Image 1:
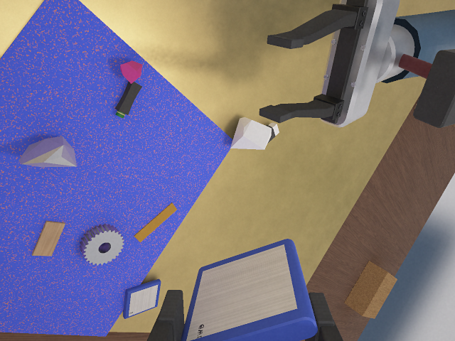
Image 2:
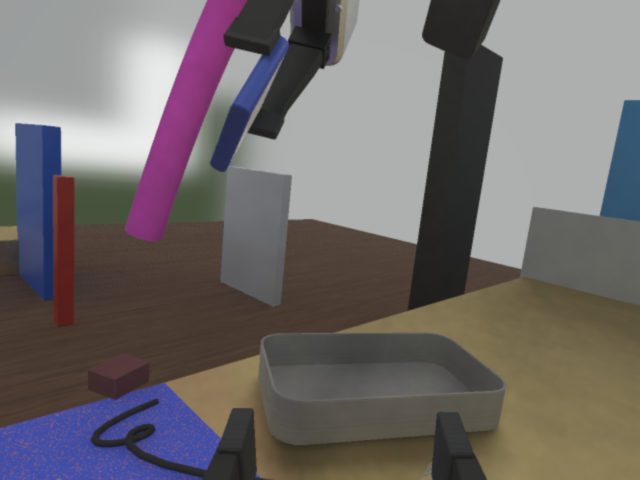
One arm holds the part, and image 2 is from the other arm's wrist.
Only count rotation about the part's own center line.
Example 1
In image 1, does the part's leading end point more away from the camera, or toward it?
away
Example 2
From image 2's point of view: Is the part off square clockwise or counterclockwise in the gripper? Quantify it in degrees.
clockwise, 22°
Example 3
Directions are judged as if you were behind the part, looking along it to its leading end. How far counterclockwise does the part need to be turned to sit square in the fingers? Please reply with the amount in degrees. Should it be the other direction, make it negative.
-22
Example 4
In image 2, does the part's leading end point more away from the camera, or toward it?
toward
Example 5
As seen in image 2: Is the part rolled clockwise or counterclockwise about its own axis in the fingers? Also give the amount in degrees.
clockwise, 22°
